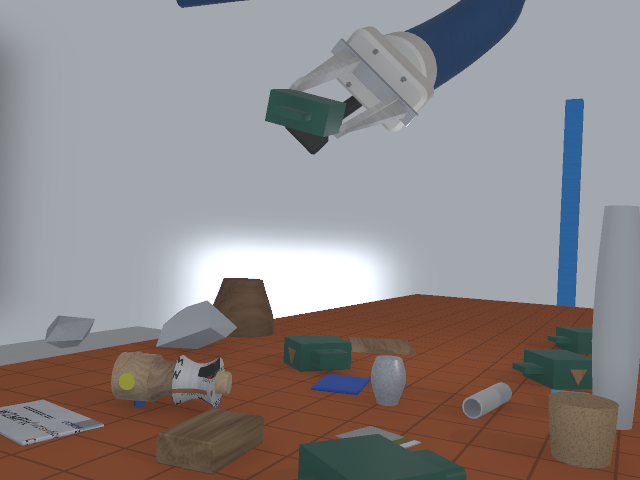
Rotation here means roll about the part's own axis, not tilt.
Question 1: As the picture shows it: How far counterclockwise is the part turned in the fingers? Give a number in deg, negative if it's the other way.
29.8
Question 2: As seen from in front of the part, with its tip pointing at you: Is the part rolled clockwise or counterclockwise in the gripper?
counterclockwise
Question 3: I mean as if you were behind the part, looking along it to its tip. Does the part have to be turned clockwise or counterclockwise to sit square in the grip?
counterclockwise
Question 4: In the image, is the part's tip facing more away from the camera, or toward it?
toward
